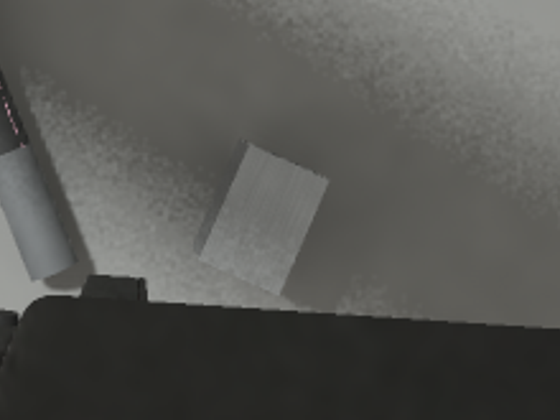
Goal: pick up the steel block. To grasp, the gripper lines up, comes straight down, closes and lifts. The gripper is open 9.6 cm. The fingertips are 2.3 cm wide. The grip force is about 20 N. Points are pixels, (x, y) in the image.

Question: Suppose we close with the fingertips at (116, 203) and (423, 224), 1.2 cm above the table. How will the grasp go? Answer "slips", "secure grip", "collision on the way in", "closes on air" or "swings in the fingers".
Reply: secure grip
